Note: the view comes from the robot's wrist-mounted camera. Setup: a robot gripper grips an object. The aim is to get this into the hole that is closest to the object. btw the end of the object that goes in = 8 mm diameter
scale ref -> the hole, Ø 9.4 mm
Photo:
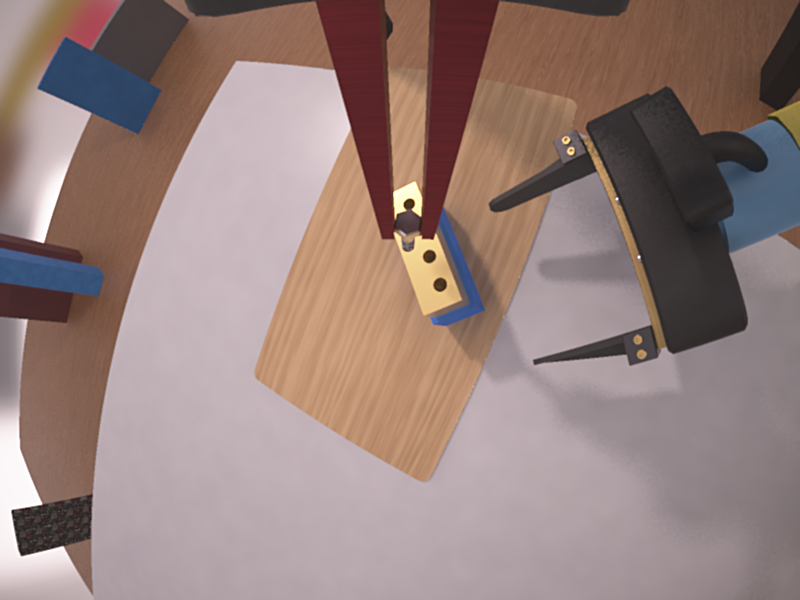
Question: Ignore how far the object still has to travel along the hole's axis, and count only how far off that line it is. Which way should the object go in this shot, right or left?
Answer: It should go right.
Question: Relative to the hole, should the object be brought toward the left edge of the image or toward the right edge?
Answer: It should be brought toward the right edge.
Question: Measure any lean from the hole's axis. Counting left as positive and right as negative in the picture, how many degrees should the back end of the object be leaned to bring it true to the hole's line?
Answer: 20°
